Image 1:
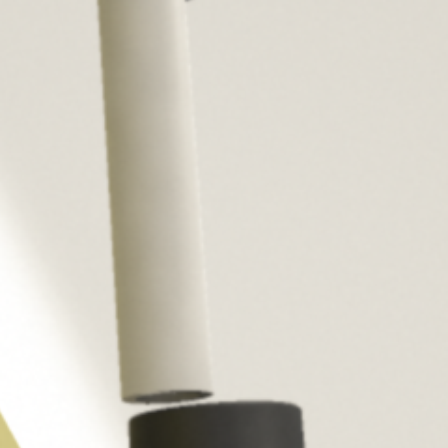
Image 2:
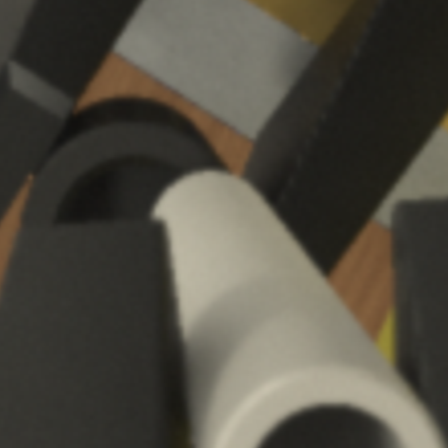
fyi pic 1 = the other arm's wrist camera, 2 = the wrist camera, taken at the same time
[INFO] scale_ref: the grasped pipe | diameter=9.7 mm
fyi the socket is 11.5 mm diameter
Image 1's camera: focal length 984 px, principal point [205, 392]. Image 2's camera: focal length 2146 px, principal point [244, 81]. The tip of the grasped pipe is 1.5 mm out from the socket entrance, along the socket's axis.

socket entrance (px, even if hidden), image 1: [214, 413]
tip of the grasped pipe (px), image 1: [167, 397]
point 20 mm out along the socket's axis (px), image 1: [201, 233]
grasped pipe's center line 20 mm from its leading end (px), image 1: [155, 212]
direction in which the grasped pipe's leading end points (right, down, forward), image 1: [0.07, 0.99, -0.14]
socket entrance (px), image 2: [135, 237]
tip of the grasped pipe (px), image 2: [211, 231]
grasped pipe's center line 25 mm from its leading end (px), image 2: [231, 274]
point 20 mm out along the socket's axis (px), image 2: [140, 271]
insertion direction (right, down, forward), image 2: [-0.07, -0.05, 1.00]
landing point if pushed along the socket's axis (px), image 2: [210, 229]
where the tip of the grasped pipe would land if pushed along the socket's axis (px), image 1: [168, 412]
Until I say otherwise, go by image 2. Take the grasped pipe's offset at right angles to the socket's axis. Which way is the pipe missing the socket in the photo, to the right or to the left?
It's missing it to the right.
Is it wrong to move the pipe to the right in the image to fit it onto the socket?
Yes
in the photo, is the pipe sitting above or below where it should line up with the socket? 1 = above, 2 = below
1
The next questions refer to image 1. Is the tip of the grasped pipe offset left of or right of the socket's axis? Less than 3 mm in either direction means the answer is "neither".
left
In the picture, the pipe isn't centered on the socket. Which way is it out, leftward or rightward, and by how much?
Leftward, 4.8 mm
